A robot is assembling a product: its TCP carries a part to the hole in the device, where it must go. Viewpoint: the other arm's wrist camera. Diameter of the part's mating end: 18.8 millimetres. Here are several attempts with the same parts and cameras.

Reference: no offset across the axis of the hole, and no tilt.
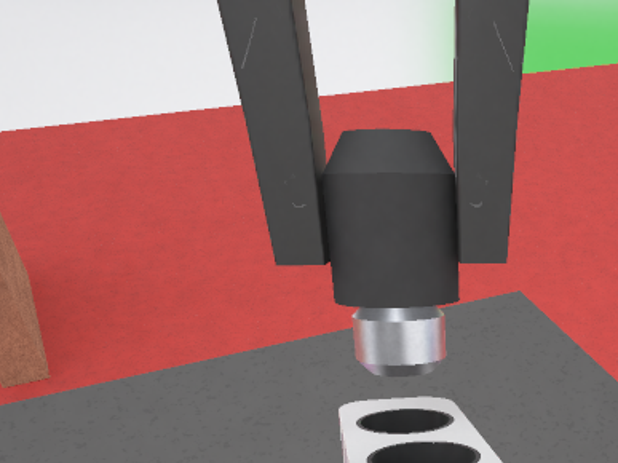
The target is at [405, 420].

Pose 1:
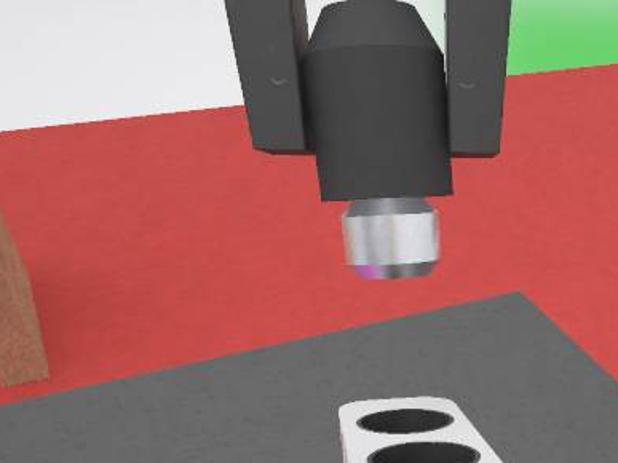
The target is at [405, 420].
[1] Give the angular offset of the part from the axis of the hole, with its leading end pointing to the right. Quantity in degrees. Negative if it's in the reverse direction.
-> +2
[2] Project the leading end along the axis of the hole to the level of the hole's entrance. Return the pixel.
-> [405, 420]

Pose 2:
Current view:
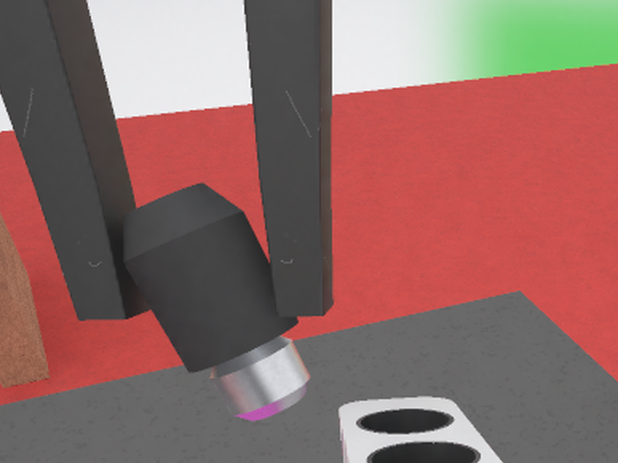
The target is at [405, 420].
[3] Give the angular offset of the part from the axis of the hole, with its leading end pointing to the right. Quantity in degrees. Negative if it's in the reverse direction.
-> +21
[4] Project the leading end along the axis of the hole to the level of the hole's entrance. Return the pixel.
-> [279, 418]

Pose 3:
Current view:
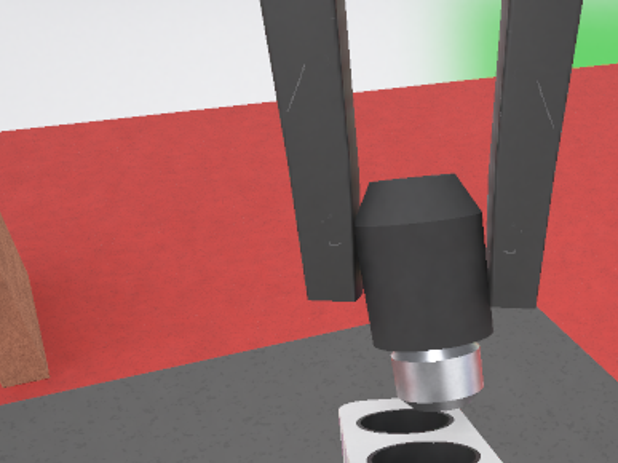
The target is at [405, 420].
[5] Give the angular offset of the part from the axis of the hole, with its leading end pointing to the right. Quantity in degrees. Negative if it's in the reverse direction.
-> +5
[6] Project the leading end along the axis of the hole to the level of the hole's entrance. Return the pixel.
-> [442, 418]

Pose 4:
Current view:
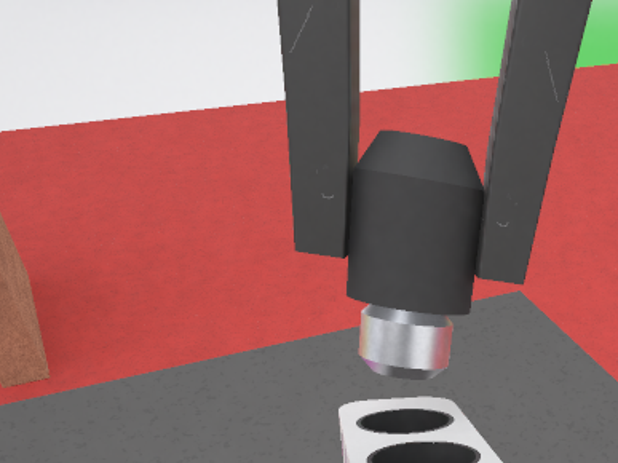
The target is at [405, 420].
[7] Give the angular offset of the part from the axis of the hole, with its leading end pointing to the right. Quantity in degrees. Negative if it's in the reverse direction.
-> -9
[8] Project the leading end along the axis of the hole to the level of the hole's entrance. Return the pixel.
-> [405, 420]

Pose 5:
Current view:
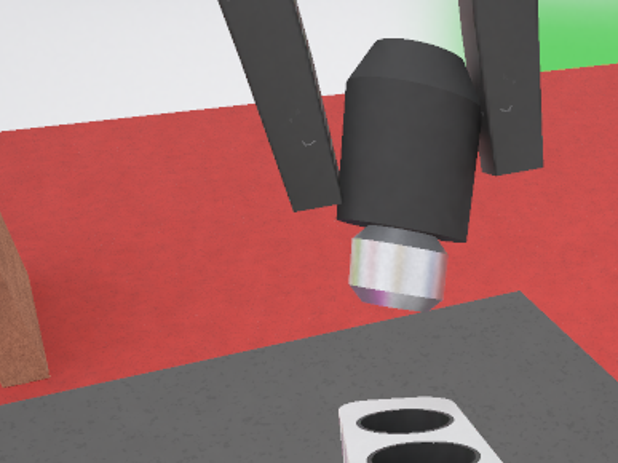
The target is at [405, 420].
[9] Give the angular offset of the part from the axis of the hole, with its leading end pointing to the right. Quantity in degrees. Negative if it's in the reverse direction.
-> -10
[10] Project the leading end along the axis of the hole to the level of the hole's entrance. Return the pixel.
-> [402, 424]

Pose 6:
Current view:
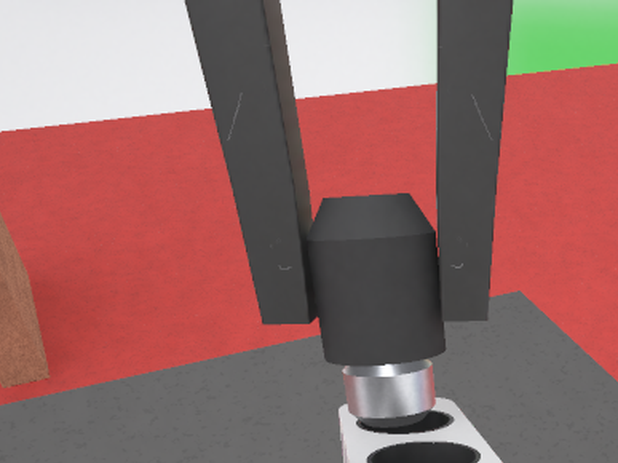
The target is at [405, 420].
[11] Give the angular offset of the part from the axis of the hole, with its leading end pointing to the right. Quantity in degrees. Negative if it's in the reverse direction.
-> +3
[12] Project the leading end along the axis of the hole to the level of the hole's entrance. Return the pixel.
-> [394, 421]

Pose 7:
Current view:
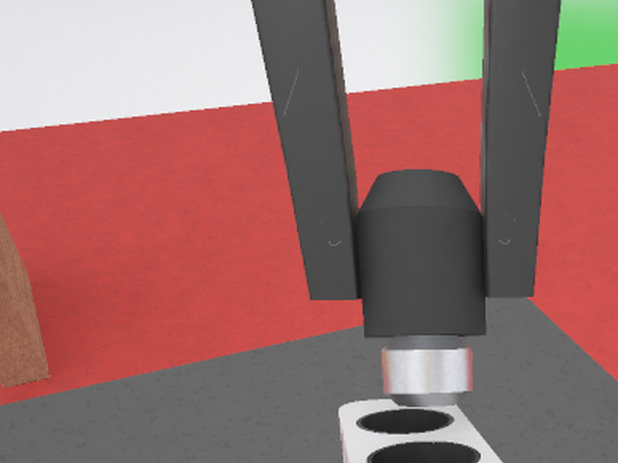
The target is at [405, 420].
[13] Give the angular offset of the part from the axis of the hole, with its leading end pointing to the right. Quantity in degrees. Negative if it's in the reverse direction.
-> 0
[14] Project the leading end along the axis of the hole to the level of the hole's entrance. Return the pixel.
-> [429, 423]
